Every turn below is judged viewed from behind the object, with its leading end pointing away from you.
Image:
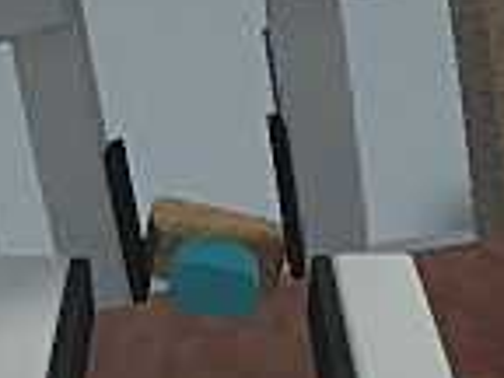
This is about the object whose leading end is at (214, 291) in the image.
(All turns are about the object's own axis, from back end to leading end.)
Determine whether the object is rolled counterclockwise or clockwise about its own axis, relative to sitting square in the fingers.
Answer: counterclockwise
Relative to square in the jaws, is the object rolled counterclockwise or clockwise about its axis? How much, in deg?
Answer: counterclockwise, 22 degrees
